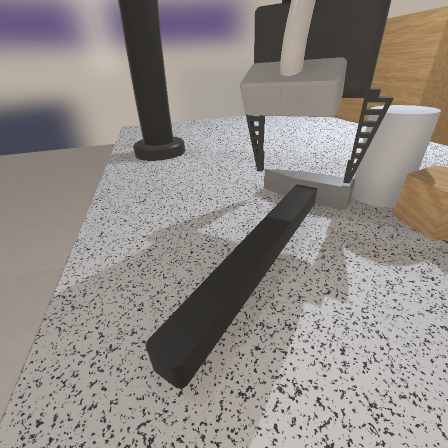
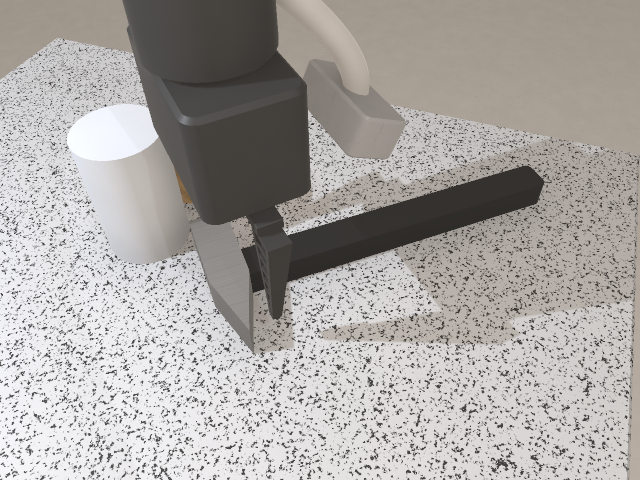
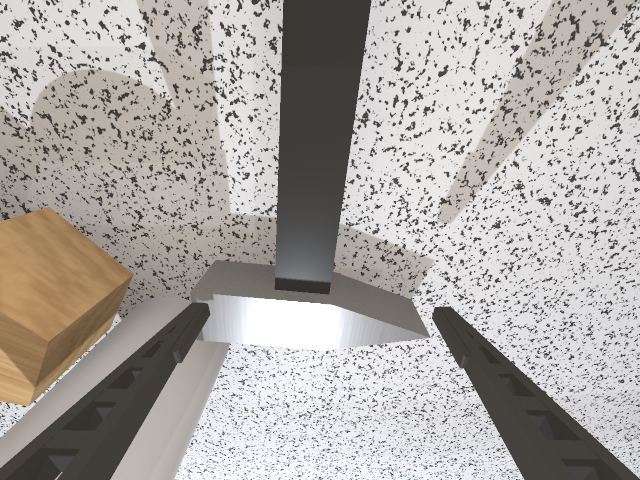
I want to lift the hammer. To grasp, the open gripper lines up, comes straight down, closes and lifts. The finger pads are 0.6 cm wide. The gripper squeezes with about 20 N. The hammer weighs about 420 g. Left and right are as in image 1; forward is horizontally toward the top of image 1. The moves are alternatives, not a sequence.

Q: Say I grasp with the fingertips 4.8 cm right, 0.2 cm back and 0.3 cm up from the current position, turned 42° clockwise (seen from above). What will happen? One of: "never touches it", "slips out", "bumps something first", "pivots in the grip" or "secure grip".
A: never touches it

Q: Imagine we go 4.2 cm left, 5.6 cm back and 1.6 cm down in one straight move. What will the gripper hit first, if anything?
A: Nothing

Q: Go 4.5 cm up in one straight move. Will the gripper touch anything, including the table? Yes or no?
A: No

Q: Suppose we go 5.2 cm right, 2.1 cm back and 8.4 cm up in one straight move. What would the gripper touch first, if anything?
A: Nothing
